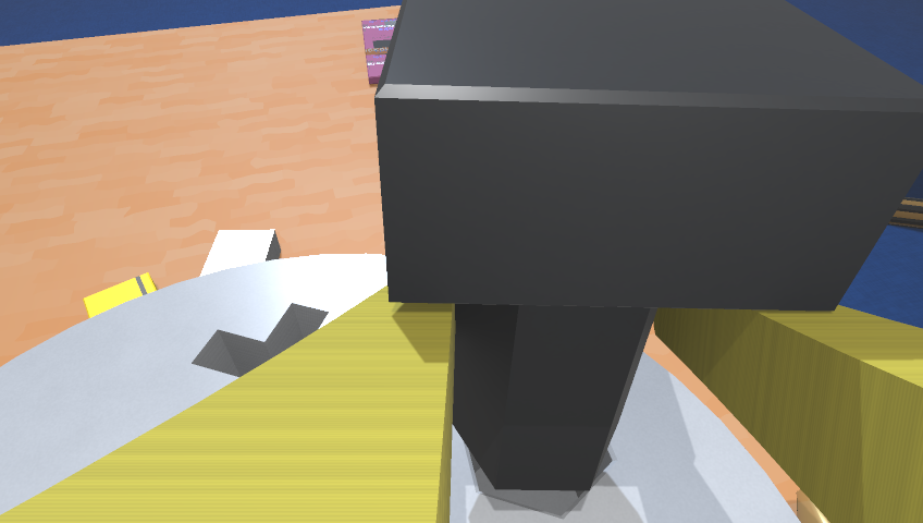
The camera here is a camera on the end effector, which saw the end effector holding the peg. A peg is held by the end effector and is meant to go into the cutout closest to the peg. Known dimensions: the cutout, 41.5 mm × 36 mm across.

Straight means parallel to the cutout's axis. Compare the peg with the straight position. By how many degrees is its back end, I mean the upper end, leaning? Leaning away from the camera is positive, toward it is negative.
+5.6°
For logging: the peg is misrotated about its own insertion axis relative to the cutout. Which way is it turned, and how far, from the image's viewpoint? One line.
counterclockwise 17.2 degrees
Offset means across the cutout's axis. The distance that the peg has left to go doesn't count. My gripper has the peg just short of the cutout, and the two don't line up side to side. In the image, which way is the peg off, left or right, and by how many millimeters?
Left, 0.9 mm
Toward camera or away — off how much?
4.8 mm toward the camera.
